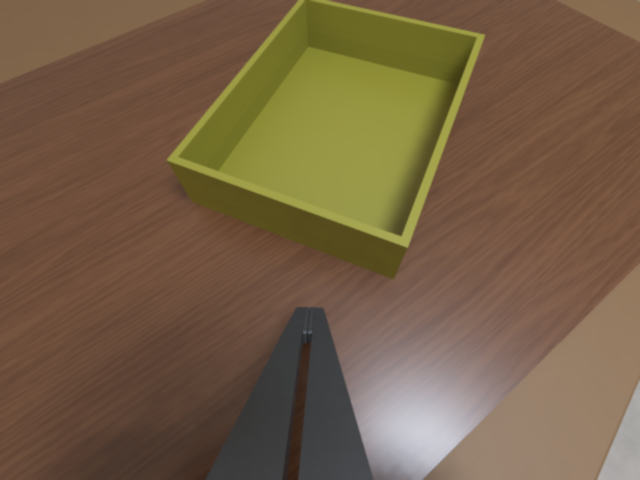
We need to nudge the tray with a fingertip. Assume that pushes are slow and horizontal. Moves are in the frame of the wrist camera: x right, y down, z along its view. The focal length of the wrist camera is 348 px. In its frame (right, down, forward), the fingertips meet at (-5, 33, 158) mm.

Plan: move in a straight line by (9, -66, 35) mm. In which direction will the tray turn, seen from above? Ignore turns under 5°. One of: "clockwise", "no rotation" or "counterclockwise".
no rotation
